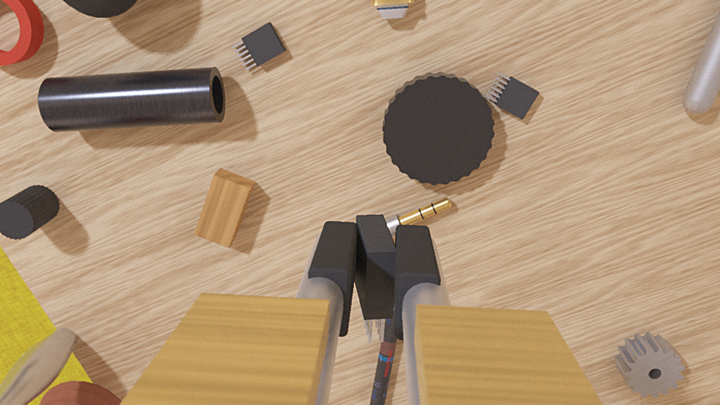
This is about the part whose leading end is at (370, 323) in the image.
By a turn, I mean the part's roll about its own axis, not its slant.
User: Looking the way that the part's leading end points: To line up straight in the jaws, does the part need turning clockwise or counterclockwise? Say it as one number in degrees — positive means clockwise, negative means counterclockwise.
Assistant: 11
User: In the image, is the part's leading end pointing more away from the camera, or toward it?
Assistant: away
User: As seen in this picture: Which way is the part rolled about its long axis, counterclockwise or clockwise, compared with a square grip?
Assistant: counterclockwise
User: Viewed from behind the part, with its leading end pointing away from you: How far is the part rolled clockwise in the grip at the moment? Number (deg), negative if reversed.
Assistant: -11
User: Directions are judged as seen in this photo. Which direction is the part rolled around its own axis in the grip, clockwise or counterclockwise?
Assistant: counterclockwise
